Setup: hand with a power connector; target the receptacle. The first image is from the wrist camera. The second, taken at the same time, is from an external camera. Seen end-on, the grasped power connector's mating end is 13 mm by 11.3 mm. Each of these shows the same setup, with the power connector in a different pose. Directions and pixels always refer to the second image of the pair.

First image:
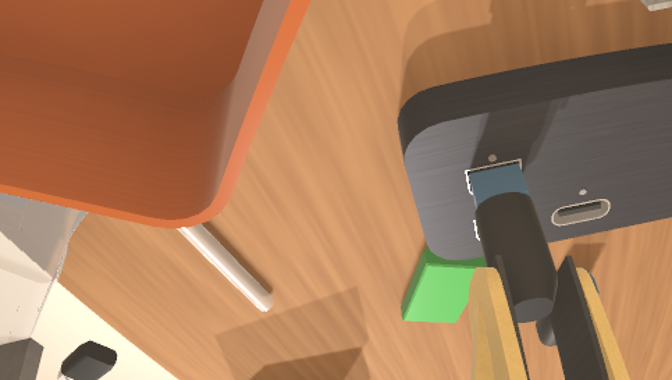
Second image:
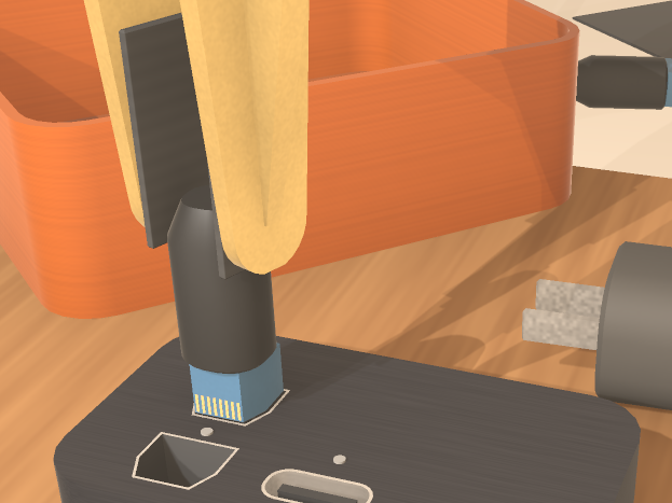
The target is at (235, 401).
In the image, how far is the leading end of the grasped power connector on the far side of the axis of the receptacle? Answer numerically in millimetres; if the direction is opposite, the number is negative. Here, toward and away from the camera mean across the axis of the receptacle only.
0
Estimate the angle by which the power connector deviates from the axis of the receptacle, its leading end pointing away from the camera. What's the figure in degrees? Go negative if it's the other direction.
0.0
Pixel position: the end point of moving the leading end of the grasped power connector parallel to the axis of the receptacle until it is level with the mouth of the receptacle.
(235, 402)

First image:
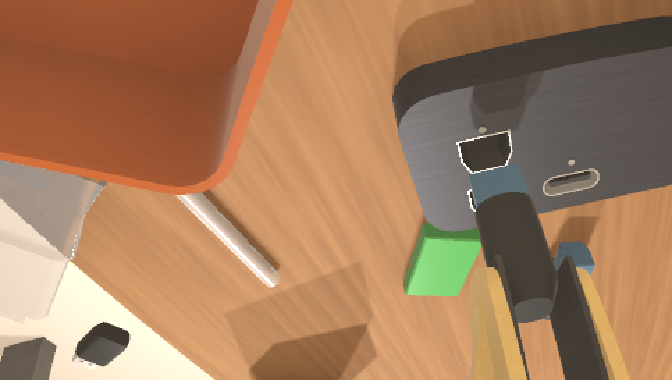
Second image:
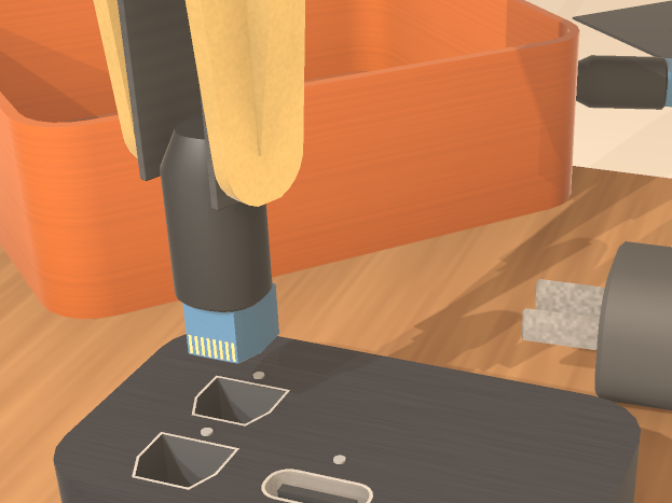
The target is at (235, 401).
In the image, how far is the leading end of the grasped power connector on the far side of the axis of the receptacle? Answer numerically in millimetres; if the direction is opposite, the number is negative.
0
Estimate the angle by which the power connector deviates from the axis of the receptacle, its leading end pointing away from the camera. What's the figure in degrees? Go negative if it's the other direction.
-0.1
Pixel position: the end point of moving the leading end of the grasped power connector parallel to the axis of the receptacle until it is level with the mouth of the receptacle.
(235, 401)

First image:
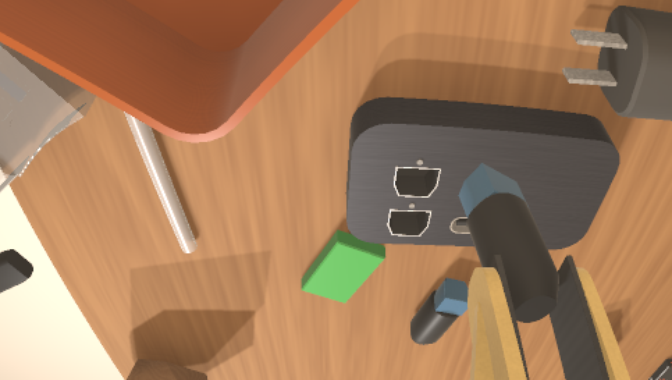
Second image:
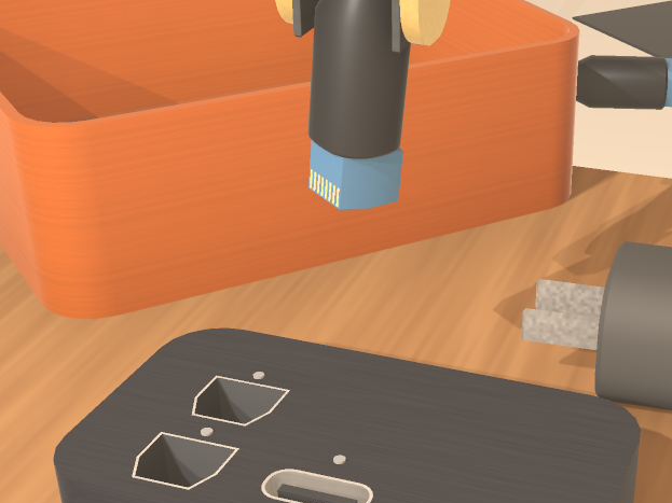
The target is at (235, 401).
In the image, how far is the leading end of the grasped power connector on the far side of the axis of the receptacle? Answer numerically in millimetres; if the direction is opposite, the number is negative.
18
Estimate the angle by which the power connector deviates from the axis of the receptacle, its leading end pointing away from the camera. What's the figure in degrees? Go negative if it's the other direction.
3.1
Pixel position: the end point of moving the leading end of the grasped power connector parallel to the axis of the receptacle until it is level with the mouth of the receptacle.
(356, 340)

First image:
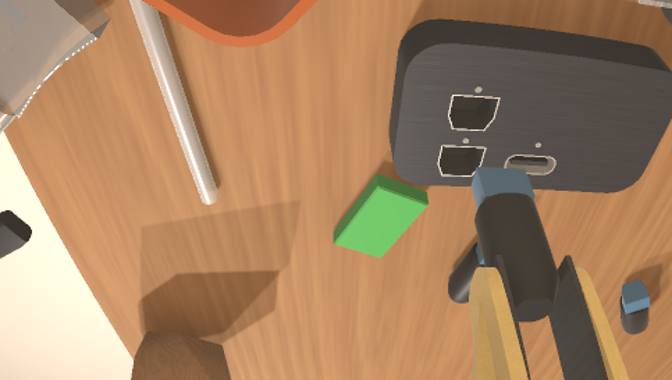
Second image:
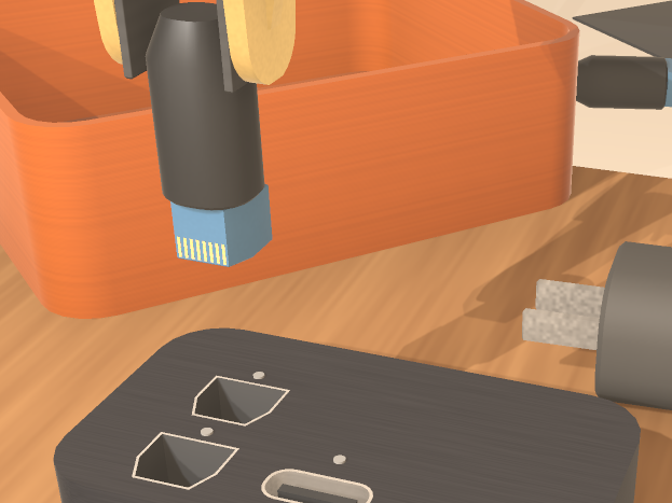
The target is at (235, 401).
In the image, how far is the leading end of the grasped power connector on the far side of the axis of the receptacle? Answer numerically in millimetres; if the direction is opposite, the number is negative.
0
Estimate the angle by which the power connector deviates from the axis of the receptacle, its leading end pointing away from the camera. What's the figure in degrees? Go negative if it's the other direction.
0.0
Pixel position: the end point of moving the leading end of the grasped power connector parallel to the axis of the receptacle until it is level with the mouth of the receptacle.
(235, 401)

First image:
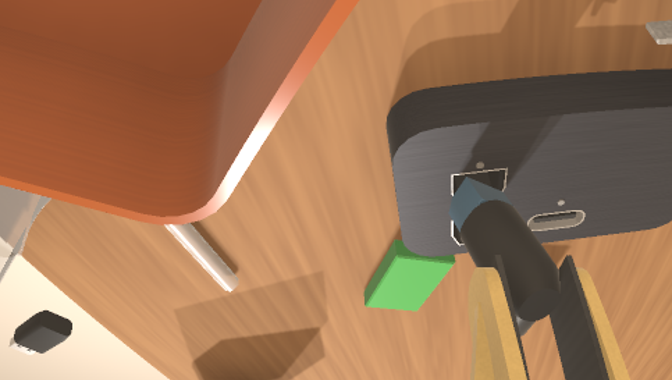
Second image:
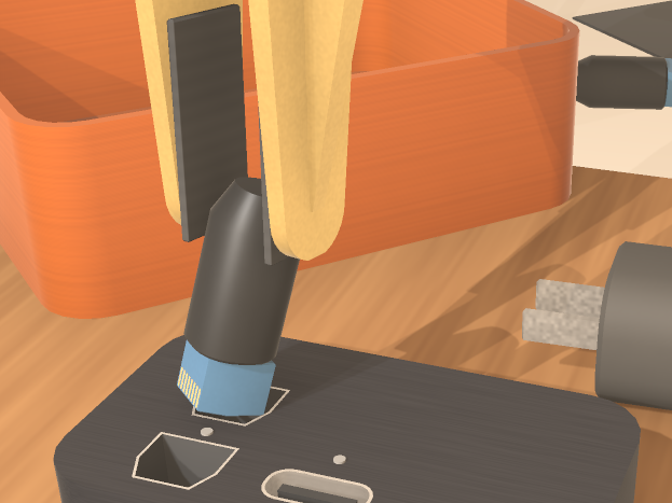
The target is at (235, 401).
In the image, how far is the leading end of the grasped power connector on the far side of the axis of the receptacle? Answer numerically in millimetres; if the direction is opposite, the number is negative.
-1
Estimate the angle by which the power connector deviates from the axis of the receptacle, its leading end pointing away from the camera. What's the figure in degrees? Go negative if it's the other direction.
-5.5
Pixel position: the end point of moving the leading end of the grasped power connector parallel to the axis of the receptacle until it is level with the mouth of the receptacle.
(218, 407)

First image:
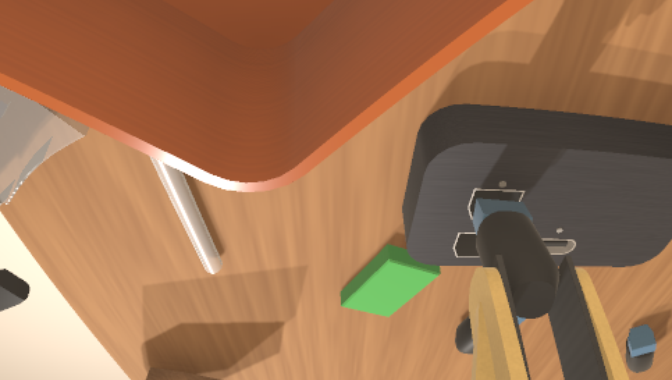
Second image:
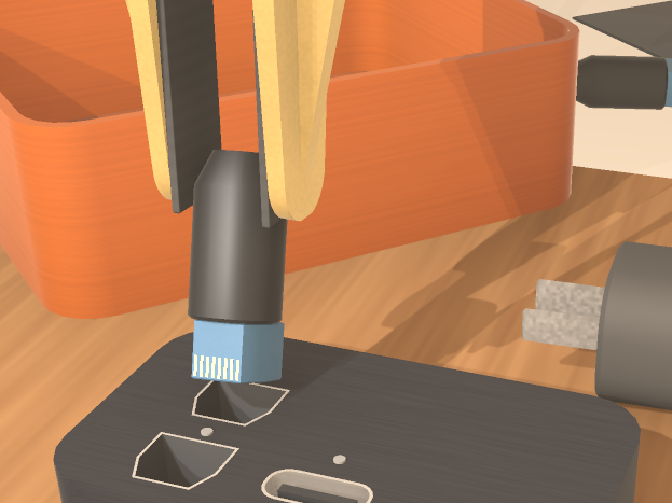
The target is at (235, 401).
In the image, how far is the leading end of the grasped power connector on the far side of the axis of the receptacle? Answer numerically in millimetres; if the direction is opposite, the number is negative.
0
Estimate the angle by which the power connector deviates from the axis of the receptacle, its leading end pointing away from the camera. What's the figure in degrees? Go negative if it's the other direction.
-24.9
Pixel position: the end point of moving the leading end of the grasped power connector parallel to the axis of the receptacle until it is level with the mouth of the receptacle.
(234, 401)
